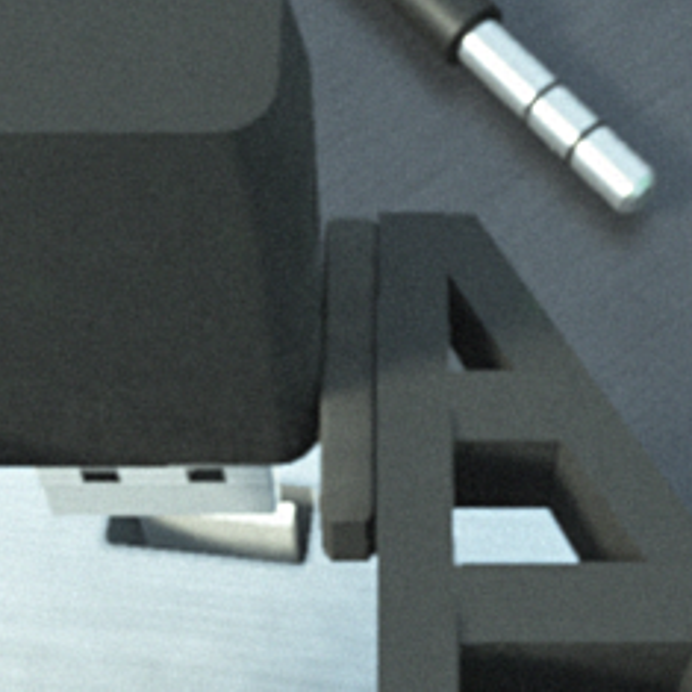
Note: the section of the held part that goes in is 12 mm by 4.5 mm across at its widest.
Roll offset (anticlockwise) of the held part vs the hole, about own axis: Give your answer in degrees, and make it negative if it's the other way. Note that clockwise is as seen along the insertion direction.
7
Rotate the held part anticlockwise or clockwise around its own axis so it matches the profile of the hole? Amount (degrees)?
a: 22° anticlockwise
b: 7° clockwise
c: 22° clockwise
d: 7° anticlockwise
b
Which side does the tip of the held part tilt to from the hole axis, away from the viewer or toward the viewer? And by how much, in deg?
Away, 1°
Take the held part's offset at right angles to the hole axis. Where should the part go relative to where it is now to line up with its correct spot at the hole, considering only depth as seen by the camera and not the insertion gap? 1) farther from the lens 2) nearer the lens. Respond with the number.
1
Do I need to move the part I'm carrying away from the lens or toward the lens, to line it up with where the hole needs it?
I need to move it away from the lens.
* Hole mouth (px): (211,515)
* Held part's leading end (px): (167,476)
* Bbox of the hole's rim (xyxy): [102, 466, 317, 566]
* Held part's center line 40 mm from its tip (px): (56,47)
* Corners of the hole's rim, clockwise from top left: (119,466), (317,487), (306,566), (102,544)
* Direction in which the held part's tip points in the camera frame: [-0.01, 0.60, 0.80]
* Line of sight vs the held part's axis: 23°
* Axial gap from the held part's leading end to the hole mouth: 15.3 mm
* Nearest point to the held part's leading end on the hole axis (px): (188,410)
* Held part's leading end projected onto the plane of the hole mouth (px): (193,576)
